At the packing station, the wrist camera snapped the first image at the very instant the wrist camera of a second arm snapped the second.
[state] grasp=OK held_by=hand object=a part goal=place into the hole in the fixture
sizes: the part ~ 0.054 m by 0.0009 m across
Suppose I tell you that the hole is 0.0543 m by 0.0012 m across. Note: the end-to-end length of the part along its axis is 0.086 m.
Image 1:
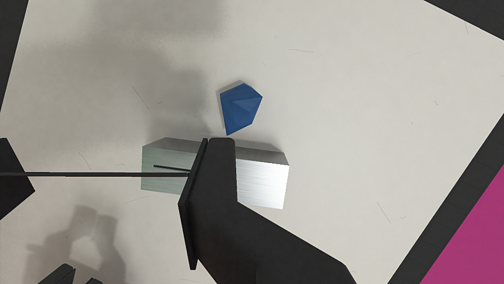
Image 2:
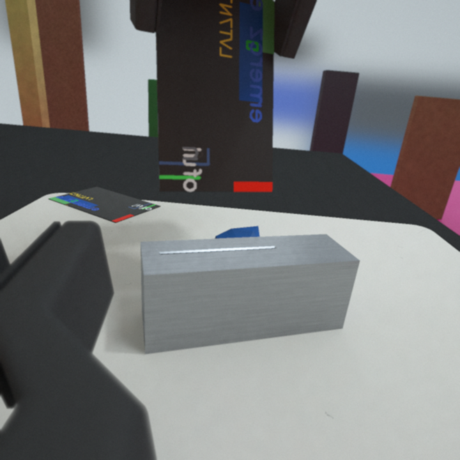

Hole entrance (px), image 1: (192, 171)
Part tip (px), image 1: (180, 173)
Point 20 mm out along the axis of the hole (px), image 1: (183, 181)
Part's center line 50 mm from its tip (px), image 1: (138, 173)
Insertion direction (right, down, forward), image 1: [0.06, -0.18, 0.98]
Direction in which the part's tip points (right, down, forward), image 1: [0.02, 0.12, 0.99]
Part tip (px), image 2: (219, 191)
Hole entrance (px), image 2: (220, 250)
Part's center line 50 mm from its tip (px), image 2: (219, 75)
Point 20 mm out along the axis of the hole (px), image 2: (223, 209)
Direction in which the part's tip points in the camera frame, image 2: [0.00, 0.99, 0.11]
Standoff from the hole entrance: 25.8 mm
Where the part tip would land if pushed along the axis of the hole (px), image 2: (215, 243)
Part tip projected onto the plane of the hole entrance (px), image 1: (193, 161)

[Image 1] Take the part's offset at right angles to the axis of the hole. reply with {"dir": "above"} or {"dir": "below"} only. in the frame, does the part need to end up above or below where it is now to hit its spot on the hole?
{"dir": "below"}

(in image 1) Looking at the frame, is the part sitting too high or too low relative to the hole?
Too high

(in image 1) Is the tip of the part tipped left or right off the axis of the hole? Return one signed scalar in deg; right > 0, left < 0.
-2.2

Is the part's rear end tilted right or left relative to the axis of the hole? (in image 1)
Right

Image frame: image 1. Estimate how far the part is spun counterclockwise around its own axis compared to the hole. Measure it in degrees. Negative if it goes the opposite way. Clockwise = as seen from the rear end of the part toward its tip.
+7.4

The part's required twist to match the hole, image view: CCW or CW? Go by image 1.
CW

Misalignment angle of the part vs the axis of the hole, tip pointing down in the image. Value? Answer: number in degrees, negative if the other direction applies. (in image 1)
+17.2

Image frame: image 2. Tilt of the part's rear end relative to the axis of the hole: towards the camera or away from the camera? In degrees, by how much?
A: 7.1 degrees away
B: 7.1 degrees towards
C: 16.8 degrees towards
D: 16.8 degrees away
D

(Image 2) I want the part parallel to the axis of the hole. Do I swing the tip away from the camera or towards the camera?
Away
